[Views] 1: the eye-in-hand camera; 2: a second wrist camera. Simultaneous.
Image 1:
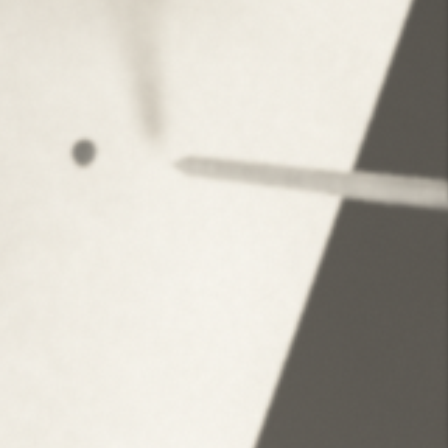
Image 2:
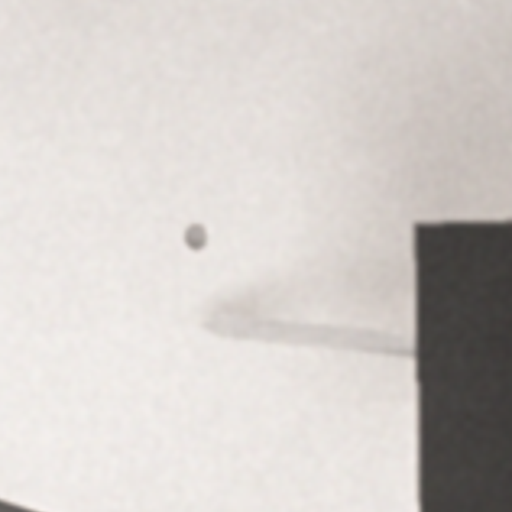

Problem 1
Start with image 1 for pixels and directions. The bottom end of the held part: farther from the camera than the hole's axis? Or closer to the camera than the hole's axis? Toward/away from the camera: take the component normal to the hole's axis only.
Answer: Farther
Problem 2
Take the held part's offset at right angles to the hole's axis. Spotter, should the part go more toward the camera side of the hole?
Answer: Yes
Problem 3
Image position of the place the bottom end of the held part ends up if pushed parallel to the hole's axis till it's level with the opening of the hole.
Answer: (159, 160)
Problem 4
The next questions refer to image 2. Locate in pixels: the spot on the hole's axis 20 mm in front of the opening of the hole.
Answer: (342, 241)
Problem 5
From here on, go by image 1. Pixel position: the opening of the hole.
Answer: (84, 152)
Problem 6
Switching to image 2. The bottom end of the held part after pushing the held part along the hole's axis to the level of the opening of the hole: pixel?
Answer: (188, 322)
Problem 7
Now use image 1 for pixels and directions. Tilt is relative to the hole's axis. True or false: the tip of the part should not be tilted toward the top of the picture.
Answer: False
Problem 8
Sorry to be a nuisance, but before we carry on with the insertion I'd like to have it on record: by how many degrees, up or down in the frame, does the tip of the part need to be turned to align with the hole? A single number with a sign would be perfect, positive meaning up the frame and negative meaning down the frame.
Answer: +4°
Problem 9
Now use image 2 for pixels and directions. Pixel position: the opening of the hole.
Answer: (197, 236)
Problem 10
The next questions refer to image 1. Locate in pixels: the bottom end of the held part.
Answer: (171, 163)
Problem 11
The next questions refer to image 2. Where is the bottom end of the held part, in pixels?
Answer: (199, 324)
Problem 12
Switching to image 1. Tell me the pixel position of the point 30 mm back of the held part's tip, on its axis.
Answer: (437, 194)
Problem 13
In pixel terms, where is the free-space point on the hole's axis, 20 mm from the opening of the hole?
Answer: (237, 191)
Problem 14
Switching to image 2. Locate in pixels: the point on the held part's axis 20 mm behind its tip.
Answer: (365, 341)
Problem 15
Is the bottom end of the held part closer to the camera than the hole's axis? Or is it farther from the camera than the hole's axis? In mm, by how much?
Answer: Closer, 0.2 mm
